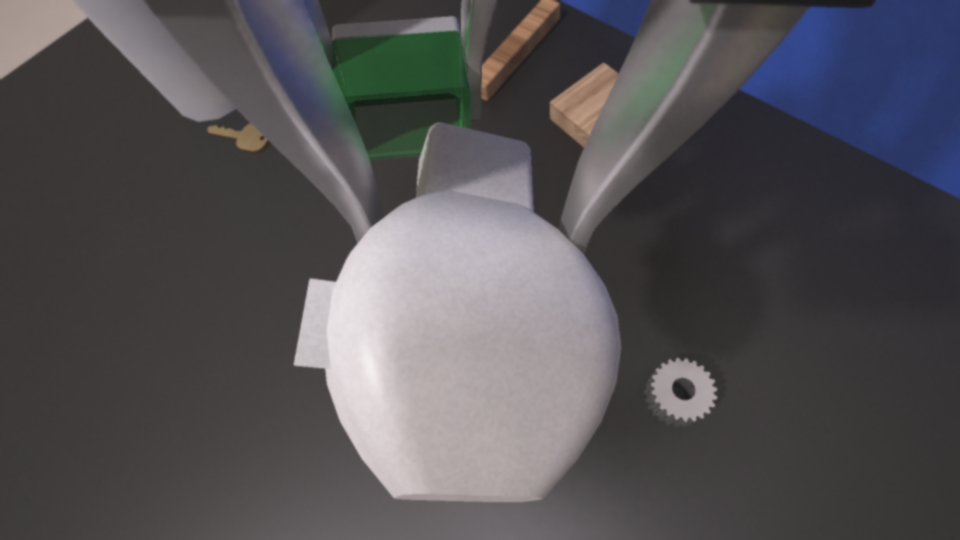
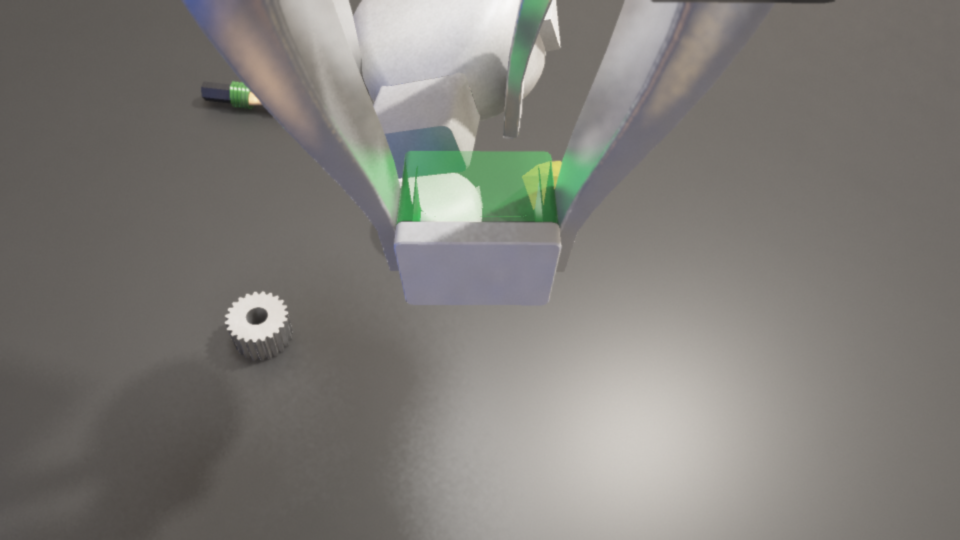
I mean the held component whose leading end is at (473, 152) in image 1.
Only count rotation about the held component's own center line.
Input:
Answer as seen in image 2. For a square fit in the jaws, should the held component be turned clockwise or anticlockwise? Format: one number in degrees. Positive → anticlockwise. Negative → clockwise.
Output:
-17
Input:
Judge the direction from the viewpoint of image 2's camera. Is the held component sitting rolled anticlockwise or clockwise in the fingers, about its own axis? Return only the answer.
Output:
Anticlockwise
